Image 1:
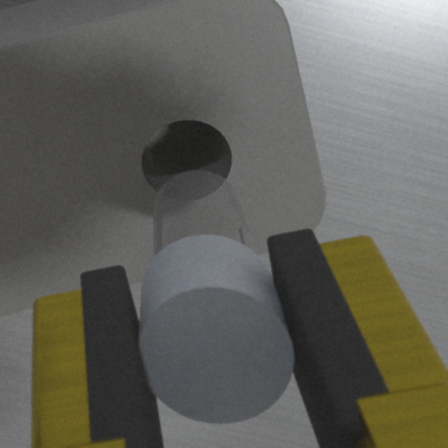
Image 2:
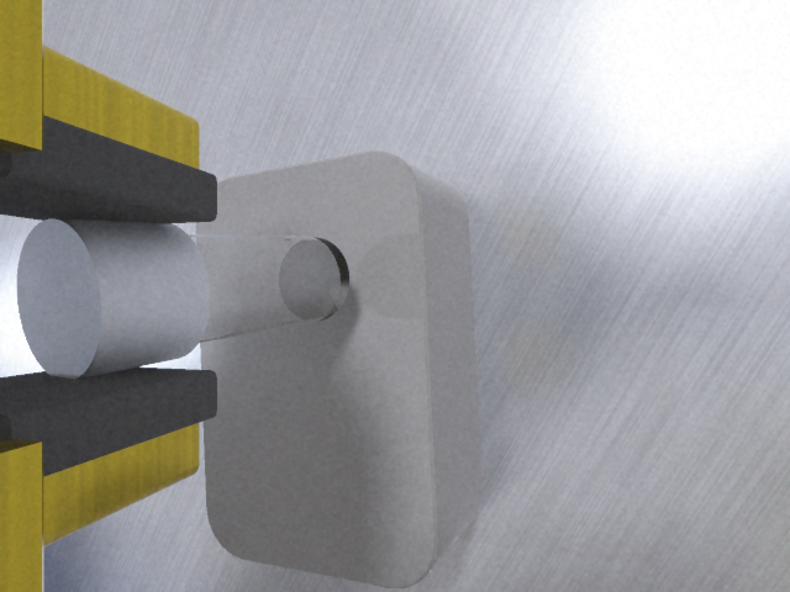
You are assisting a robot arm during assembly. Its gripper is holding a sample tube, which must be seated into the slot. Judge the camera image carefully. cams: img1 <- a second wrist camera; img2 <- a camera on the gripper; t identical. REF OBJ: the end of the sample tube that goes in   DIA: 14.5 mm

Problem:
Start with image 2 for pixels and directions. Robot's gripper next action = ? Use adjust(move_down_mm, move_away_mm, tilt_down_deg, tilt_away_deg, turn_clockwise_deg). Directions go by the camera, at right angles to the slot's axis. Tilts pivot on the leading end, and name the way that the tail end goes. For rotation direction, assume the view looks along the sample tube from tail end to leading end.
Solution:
adjust(0.0, 4.8, -5, -7, 0)
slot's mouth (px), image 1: (186,161)
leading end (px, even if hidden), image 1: (197,209)
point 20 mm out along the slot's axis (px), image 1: (205,221)
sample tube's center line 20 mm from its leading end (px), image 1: (204,267)
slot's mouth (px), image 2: (313,279)
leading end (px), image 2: (309,279)
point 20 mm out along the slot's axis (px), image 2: (239,276)
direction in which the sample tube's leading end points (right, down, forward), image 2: [0.54, -0.08, 0.84]
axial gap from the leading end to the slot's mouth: 8.1 mm
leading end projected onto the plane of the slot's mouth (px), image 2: (335,280)
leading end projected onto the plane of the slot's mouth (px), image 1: (190,185)
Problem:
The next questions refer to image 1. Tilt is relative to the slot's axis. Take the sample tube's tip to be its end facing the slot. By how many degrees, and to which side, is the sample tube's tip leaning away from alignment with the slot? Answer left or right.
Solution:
4 degrees, right
